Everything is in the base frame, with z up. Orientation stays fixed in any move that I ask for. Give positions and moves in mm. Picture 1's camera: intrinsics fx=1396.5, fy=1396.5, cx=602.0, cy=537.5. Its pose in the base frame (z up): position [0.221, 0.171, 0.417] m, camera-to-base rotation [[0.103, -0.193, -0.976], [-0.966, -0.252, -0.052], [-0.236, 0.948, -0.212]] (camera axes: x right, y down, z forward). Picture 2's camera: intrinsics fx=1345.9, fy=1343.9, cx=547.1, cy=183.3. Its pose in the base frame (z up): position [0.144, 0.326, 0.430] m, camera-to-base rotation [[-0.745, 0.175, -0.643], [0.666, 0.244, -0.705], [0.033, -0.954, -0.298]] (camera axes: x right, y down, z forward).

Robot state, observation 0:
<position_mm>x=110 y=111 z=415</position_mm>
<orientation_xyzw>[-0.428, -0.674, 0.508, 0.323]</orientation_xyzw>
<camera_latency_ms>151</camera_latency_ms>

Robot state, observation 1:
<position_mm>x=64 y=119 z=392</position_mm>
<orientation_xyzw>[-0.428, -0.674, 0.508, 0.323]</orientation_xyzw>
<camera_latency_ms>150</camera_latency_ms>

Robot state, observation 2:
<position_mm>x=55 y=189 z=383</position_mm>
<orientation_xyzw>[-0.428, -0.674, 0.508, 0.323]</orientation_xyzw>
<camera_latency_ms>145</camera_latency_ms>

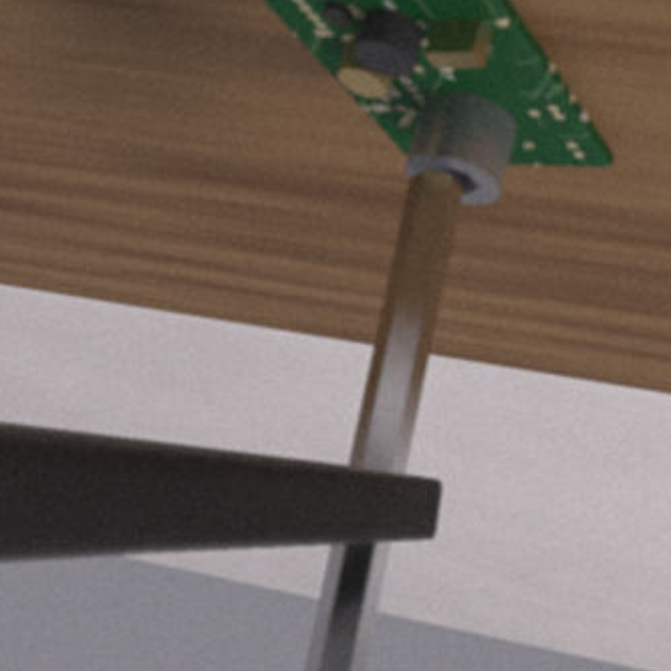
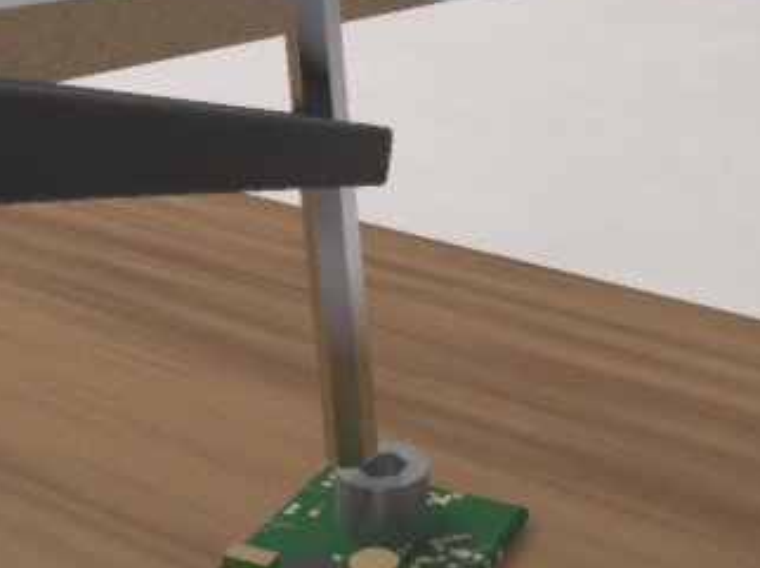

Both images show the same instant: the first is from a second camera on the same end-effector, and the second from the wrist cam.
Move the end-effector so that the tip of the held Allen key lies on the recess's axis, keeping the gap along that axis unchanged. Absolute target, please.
x=50 y=188 z=383

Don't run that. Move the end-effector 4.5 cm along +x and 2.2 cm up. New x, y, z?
x=100 y=189 z=405
